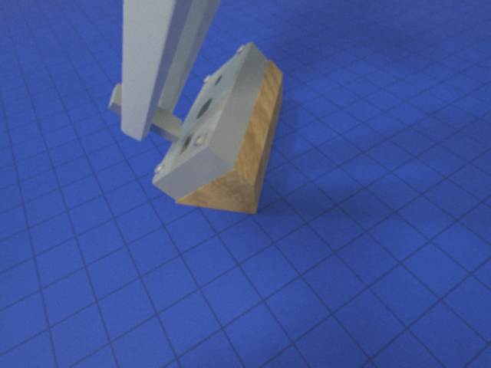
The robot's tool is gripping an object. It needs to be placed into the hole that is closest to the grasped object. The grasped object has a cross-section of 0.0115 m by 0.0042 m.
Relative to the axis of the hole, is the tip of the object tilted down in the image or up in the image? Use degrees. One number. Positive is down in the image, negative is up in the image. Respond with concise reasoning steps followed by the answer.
Tip at (178,131)
20 mm back along its center line: (136,108)
If it were straight, that would be at (140,100)
The difference has a component of 8.8 px down in the image
At about 2.44 px/mm, that's 8.8 / 2.44 = 3.6 mm
Its tail end leans asin(3.6 / 20) = 10° that way, so its tip points up in the image
=> -10

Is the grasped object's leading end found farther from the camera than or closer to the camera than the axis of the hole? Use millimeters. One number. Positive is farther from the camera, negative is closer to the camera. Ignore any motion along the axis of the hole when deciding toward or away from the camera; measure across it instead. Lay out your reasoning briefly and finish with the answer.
Tip at (178,131), hole at (187,143)
Gap along the axis ≈ 6.5 mm
Pushed straight in, it lands at (189,141)
Its miss has a component of 0.7 px closer to the camera
Scale that way ≈ 0.54 px/mm
Offset = 0.7 / 0.54 = 1.3 mm
=> -1.3

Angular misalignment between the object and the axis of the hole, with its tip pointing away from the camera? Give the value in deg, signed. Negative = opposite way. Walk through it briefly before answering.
If it were straight, the object would be seen about 79° from end-on
It's seen about 69° from end-on
Its tail end leans 79 - 69 = 10° closer to the camera, so its tip points farther from the camera
=> 10

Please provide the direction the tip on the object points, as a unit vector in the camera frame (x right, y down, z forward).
[0.72, 0.37, 0.59]

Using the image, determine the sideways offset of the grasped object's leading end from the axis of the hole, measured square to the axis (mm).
1.8
